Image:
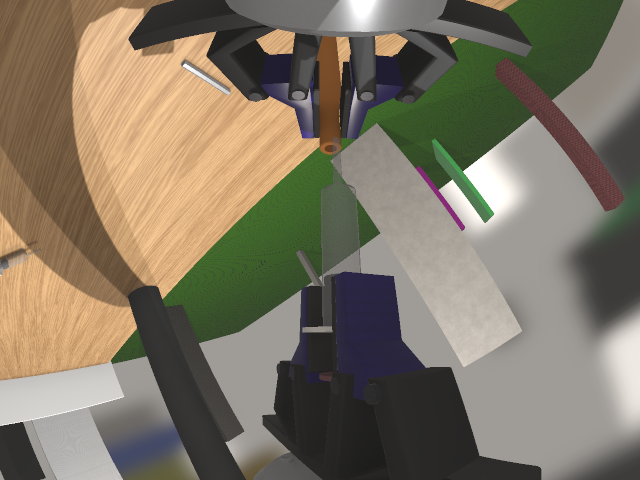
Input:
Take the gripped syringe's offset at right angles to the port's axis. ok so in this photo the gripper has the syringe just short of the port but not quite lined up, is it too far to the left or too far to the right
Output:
too far to the right
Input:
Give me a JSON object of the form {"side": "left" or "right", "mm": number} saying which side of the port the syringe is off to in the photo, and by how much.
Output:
{"side": "right", "mm": 2.3}
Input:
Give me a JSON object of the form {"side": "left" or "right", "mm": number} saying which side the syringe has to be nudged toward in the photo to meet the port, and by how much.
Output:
{"side": "left", "mm": 2.3}
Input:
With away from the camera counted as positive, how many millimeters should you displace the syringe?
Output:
6.4 mm
